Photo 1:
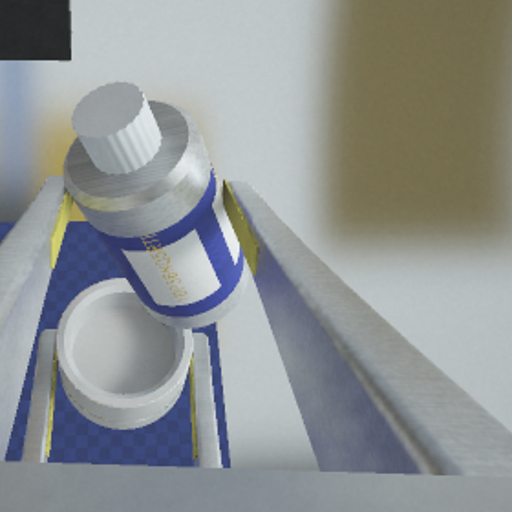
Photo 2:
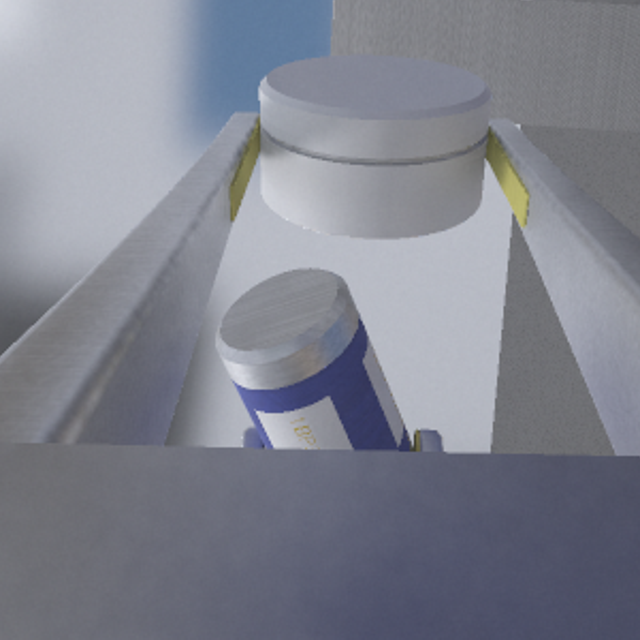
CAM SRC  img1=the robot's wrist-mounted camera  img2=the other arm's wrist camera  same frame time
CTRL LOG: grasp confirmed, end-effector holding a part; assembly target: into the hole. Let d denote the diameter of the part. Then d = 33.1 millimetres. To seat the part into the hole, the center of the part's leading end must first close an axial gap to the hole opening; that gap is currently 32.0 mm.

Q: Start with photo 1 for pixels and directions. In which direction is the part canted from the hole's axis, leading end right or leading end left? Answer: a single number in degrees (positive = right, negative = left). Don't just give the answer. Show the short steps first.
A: Leading end at x=194, y=280
50 mm back along its center line: x=140, y=175
If it were straight, that would be at x=217, y=173
The difference has a component of 76.0 px left
At about 4.27 px/mm, that's 76.0 / 4.27 = 17.8 mm
Its back end leans asin(17.8 / 50) = 21° that way, so its leading end points right
Answer: 21
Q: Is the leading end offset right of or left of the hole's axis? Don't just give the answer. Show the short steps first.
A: Leading end at x=194, y=280, hole at x=124, y=337
Gap along the axis ≈ 32.0 mm
Pushed straight in, it lands at x=184, y=326
Its miss has a component of 57.7 px right
Scale that way ≈ 2.97 px/mm
Offset = 57.7 / 2.97 = 19.4 mm
Answer: right
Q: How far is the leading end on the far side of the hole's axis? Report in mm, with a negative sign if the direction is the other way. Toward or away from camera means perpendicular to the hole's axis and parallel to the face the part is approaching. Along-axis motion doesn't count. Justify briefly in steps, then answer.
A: Photo 1: leading end at x=194, y=280, hole at x=124, y=337
Photo 2: leading end at x=278, y=306, hole at x=371, y=189
Let g be the gap along the axis, d the offset away from photo 1's camera, and s the offset to the right in photo 1
s ≈ 19.4 mm
In photo 1 it looks 17.5 mm out along the axis: 0.4 g + 0.91 d - 0.11 s = 17.5
In photo 2 it looks 27.9 mm out along the axis: 0.92 g - 0.39 d + 0.07 s = 27.9
Solving: g = 32.0 mm, d = 7.5 mm
Answer: 7.5
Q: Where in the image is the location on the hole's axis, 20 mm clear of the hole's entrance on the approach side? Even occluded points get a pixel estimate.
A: x=125, y=310
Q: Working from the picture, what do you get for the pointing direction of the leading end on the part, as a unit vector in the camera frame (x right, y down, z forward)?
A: [0.33, 0.62, 0.71]
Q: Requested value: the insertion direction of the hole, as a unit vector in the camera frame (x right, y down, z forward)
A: [-0.02, 0.62, 0.78]
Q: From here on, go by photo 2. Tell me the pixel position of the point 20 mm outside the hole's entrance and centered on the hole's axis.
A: x=368, y=272
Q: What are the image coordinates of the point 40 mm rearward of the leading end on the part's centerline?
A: x=336, y=434
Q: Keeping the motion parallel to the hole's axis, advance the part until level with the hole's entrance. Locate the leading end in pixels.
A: x=277, y=178
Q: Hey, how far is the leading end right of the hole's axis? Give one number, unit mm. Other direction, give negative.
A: -20.1
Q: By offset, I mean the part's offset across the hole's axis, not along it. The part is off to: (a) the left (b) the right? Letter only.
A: a
